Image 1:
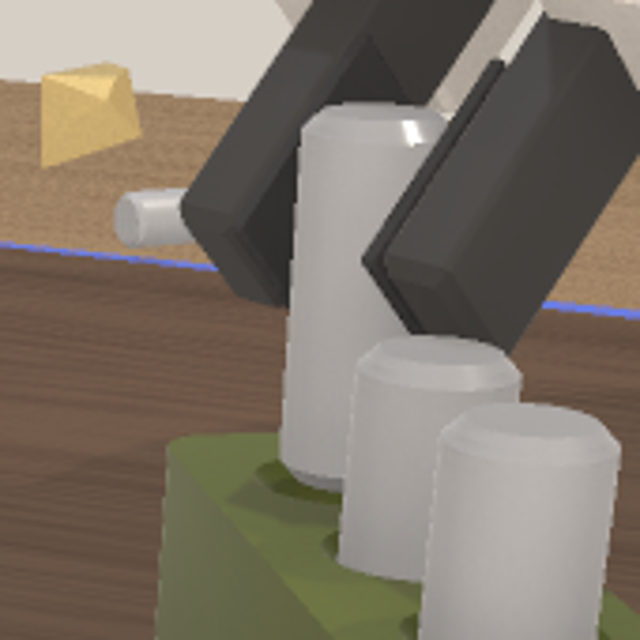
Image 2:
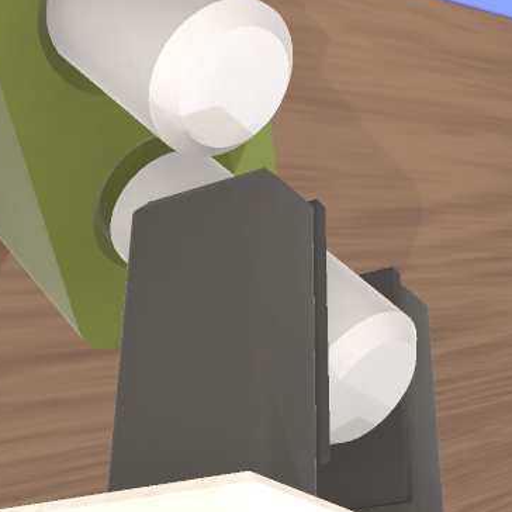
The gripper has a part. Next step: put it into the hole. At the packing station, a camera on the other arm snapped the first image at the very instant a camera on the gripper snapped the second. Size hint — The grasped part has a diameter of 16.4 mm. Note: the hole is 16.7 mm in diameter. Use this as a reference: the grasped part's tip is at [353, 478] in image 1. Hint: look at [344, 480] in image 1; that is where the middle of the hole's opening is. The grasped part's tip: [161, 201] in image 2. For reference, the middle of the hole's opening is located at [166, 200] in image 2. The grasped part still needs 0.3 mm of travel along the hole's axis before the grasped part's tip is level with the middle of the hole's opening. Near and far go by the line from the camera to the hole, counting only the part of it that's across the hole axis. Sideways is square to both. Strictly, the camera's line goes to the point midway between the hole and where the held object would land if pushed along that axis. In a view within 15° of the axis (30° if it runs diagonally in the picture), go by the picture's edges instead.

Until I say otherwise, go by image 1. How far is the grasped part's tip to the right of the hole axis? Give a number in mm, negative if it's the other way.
+1
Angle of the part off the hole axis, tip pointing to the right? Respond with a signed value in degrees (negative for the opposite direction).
+1.0
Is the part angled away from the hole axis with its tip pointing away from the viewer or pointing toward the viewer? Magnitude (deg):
toward, 0.7°
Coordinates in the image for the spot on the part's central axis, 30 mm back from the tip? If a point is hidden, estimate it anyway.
[374, 200]
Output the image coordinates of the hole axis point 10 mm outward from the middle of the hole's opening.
[353, 390]
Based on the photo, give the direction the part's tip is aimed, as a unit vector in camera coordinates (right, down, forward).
[-0.02, 0.91, 0.41]
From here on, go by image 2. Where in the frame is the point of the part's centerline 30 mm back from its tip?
[313, 339]
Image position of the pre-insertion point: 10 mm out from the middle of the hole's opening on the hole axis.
[210, 240]
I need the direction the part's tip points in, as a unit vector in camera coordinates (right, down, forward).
[-0.64, -0.48, 0.61]
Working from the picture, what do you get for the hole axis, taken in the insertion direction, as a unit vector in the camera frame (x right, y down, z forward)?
[-0.63, -0.47, 0.62]
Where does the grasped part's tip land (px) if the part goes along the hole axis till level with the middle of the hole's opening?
[160, 200]
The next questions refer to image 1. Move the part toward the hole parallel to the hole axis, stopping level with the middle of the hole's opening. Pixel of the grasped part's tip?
[352, 480]
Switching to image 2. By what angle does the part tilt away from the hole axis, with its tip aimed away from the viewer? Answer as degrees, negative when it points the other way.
-1.2
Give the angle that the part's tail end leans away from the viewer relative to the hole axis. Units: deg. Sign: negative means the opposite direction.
+1.2
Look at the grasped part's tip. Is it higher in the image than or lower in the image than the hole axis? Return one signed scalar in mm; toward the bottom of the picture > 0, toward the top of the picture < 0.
+1
